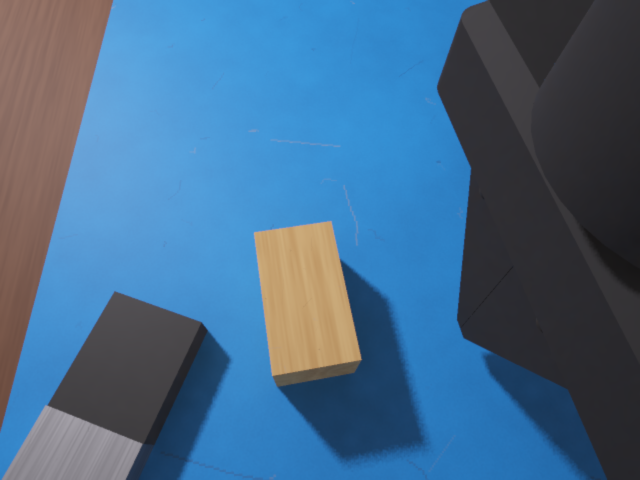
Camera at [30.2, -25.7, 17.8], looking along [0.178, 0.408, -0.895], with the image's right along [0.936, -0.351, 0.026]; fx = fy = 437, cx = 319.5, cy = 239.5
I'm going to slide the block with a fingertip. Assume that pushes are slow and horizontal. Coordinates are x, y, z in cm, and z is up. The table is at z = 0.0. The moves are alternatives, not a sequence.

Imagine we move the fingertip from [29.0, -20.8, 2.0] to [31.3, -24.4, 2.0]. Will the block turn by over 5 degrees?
Yes

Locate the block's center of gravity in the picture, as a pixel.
[304, 303]

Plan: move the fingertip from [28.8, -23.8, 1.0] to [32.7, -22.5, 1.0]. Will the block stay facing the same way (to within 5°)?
No.

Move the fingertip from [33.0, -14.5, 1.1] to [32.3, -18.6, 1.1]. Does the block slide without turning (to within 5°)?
Yes.

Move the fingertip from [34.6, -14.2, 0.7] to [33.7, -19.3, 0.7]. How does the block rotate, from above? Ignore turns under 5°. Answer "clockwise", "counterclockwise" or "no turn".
clockwise

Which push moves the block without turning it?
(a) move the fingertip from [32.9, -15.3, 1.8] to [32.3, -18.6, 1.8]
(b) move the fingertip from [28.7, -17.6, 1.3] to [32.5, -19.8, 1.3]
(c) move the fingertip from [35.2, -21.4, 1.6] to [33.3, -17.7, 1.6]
(a)

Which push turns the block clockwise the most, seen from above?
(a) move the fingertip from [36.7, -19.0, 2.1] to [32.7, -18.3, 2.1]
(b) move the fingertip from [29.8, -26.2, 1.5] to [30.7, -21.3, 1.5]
(b)

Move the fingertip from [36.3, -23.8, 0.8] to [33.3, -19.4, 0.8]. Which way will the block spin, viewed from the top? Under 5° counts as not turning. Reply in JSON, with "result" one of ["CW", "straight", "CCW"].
{"result": "CCW"}
